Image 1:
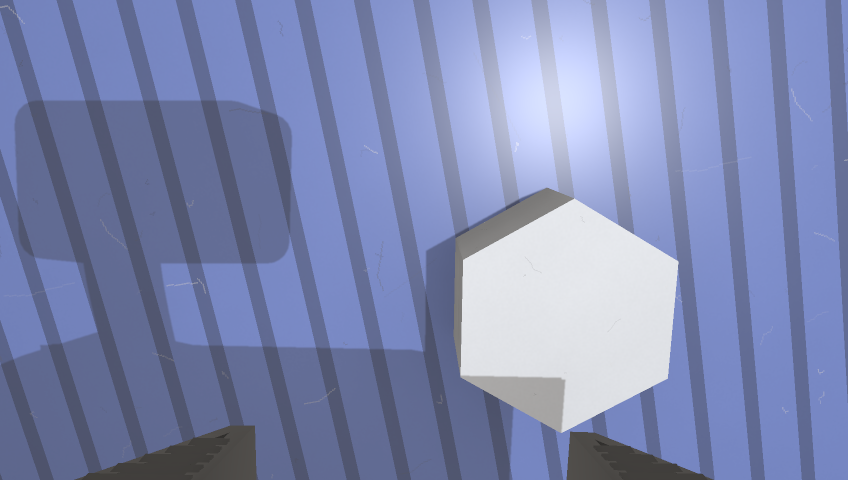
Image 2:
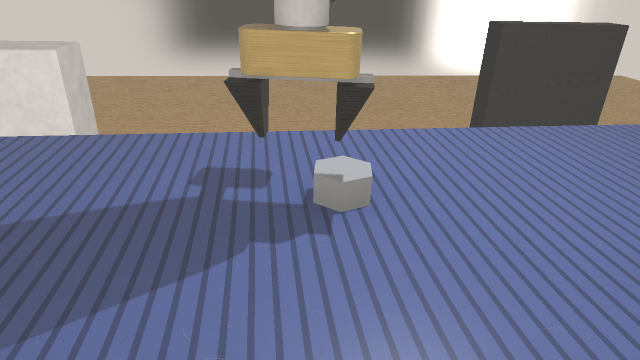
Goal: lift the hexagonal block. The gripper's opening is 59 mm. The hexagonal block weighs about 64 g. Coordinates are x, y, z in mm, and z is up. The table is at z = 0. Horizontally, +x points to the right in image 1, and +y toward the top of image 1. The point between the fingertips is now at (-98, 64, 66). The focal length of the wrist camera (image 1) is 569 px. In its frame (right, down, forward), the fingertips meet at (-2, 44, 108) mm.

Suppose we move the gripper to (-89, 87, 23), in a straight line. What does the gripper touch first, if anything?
The hexagonal block
